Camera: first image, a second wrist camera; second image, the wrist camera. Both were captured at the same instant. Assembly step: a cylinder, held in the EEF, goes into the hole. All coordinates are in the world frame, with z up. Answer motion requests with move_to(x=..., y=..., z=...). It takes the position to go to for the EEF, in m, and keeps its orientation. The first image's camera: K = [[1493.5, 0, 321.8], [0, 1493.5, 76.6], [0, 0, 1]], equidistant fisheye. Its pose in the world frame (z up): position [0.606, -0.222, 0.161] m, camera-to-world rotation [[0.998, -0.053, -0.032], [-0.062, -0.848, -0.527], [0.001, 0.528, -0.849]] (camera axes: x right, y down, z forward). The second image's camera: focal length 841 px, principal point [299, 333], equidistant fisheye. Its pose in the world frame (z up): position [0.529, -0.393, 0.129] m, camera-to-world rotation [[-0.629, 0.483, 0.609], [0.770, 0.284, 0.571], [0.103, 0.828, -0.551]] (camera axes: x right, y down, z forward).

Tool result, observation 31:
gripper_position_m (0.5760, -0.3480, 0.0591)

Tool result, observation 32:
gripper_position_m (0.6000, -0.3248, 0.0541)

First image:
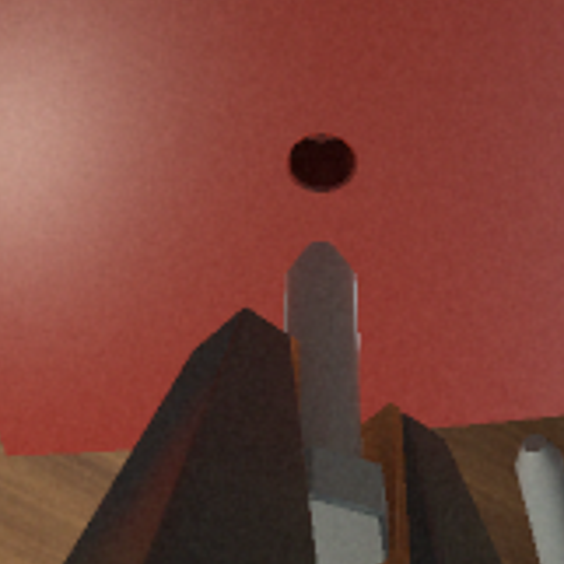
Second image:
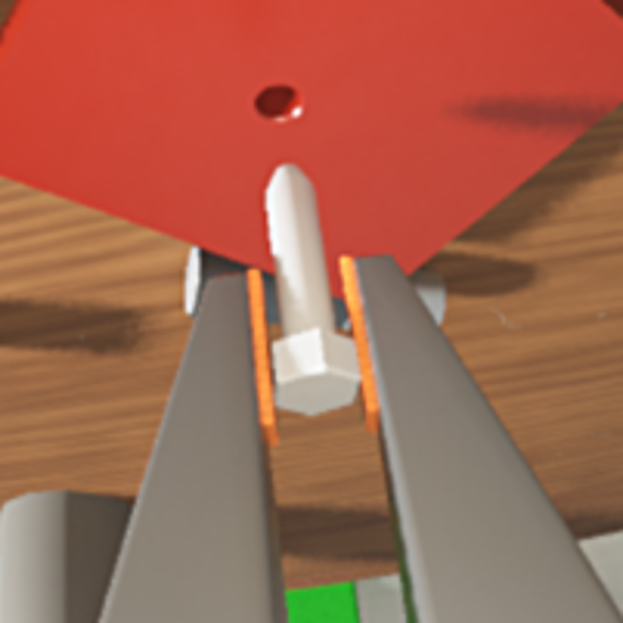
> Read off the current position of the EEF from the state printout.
(0.6000, -0.3248, 0.0541)
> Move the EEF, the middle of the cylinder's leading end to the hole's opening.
move_to(x=0.6001, y=-0.3249, z=0.0365)
